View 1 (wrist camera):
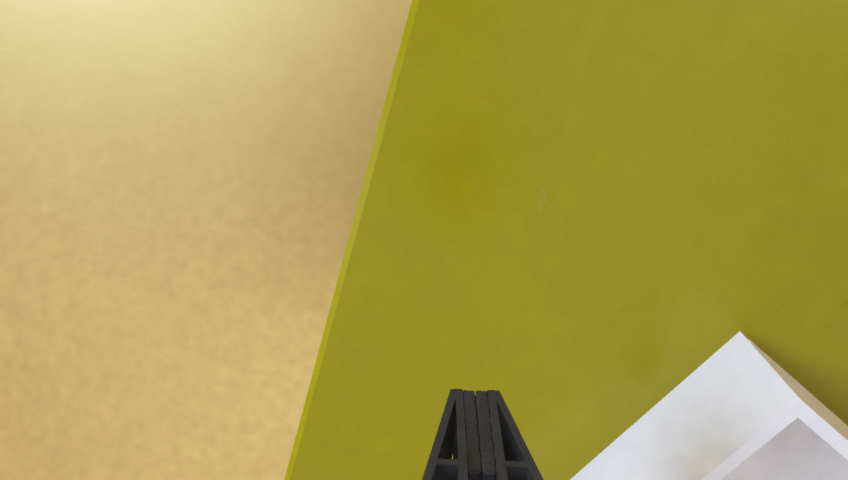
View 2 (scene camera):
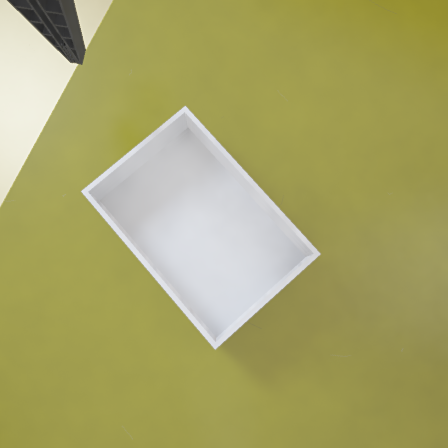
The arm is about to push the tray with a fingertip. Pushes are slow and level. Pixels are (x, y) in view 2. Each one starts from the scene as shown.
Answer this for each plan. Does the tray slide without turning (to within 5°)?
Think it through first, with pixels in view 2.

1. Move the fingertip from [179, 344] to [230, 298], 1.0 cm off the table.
Center of mass: [201, 226]
Looking along the push, its line passes 6.5 cm right of the center of mass.
Pushing on the right turns it counterclockwise.
Answer: No

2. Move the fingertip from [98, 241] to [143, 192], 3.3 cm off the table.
Center of mass: [201, 226]
Looking along the push, its line passes 5.5 cm left of the center of mass.
Pushing on the left turns it clockwise.
Answer: No

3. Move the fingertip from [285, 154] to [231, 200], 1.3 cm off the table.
Center of mass: [201, 226]
The line of the push goes through the center of mass.
That leaves almost no lever to turn it.
Answer: Yes

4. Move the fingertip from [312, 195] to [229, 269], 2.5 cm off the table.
Center of mass: [201, 226]
Looking along the push, its line passes 4.6 cm left of the center of mass.
Pushing on the left turns it clockwise.
Answer: No

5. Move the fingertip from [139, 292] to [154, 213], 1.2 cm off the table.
Center of mass: [201, 226]
Looking along the push, its line passes 4.4 cm left of the center of mass.
Pushing on the left turns it clockwise.
Answer: No

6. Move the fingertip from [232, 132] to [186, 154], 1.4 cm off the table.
Center of mass: [201, 226]
Looking along the push, its line passes 6.7 cm right of the center of mass.
Pushing on the right turns it counterclockwise.
Answer: No
